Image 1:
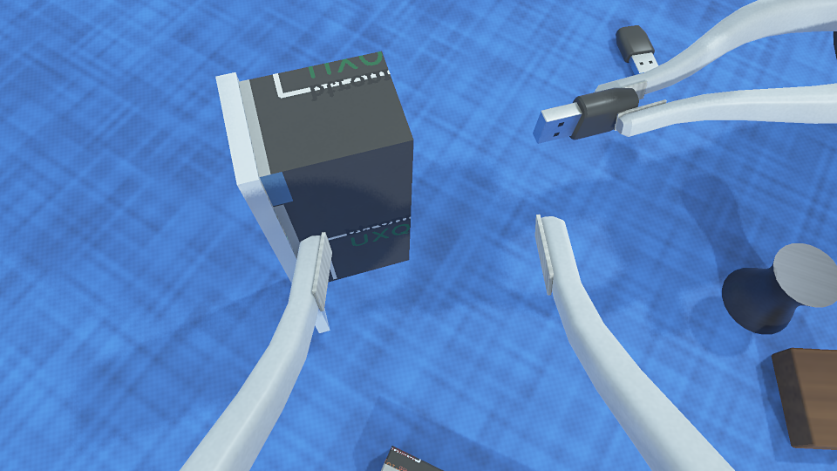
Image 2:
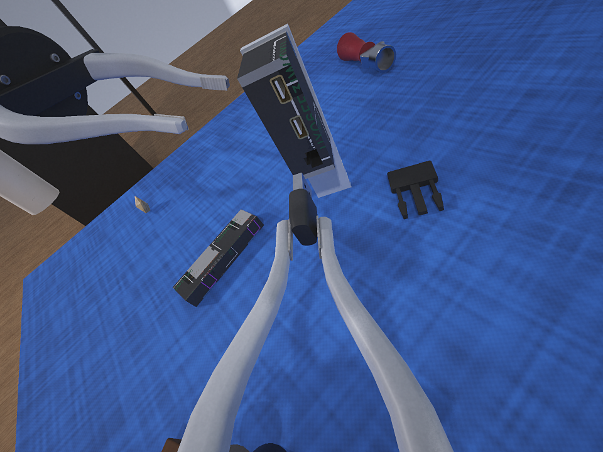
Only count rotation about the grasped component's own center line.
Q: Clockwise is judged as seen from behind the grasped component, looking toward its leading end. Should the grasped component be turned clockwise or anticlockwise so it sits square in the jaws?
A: clockwise

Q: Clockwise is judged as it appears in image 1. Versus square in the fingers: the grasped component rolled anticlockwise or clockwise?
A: clockwise

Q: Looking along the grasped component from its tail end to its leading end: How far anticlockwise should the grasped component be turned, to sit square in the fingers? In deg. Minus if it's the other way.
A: -17

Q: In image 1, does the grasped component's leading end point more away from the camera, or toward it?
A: toward

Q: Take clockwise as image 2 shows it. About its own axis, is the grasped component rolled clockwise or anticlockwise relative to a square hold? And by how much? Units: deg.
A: anticlockwise, 17°
